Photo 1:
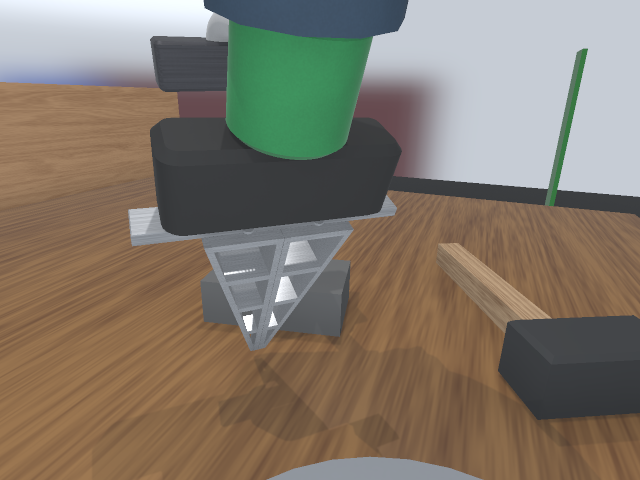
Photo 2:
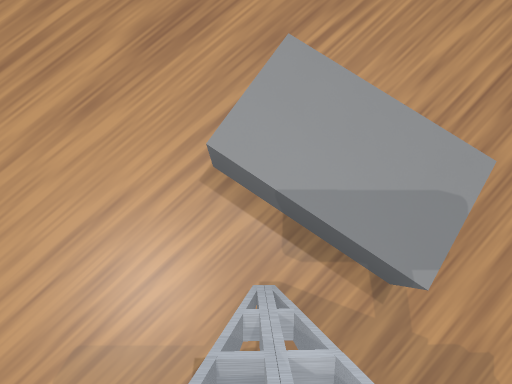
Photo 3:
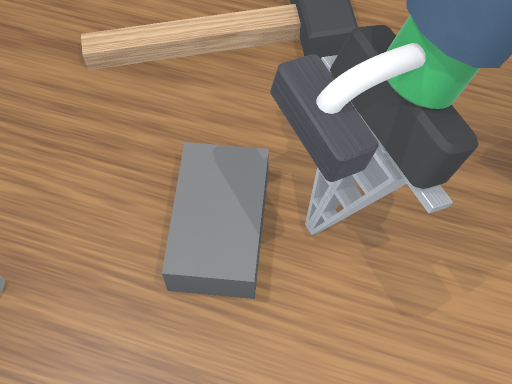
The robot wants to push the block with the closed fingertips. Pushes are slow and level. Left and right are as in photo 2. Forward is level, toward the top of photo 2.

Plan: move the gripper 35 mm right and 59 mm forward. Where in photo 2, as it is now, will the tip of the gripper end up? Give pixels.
[333, 167]

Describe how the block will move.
It slides along with almost no turn.
